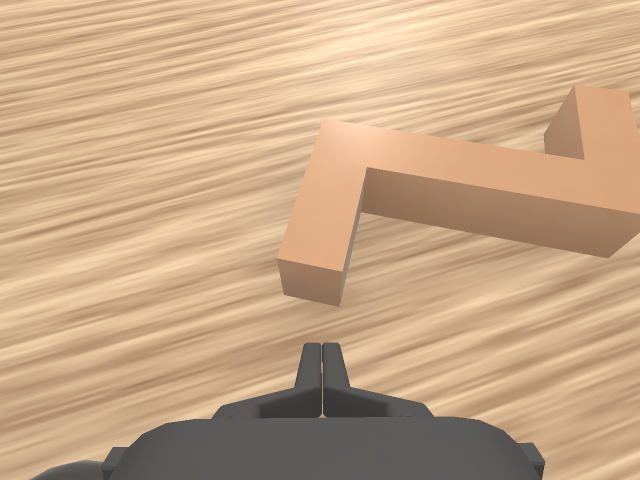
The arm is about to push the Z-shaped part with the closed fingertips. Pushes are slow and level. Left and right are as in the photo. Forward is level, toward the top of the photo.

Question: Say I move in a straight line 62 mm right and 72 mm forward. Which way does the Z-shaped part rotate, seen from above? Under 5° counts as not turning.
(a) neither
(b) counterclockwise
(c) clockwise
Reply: a

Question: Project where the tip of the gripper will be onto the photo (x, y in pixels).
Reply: (468, 184)

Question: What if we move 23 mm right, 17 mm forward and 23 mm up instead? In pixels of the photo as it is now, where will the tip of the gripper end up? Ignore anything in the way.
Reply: (397, 278)

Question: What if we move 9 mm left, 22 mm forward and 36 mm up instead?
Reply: (290, 241)
